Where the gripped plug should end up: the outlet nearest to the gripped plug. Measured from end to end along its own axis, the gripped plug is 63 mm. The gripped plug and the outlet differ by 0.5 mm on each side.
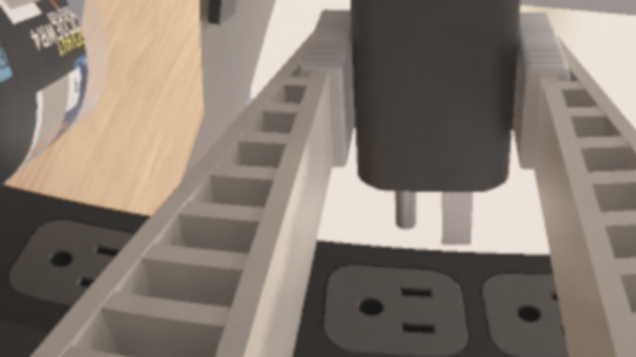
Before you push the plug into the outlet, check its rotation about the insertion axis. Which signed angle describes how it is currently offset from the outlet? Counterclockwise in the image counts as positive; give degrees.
-4°
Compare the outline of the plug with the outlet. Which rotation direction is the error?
Clockwise
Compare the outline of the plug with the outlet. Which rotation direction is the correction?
Counterclockwise
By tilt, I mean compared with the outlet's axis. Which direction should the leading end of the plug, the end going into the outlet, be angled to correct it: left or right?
left
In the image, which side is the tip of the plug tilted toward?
Right
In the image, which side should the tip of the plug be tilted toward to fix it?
Left
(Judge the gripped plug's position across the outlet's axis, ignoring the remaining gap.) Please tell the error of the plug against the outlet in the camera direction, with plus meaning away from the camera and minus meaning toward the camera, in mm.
+2.8 mm
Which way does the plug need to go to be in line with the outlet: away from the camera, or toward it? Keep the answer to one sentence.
It needs to go toward the camera.
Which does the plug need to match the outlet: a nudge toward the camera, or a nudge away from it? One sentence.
It needs a nudge toward the camera.
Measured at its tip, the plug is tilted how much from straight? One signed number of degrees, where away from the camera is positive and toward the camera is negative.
+3°
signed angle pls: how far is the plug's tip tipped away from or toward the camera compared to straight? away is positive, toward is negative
+3°
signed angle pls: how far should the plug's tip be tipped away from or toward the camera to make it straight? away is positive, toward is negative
-3°
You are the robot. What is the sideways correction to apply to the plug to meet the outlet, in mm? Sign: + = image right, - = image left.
-5.4 mm
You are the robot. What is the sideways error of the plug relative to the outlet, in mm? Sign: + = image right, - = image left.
+5.4 mm
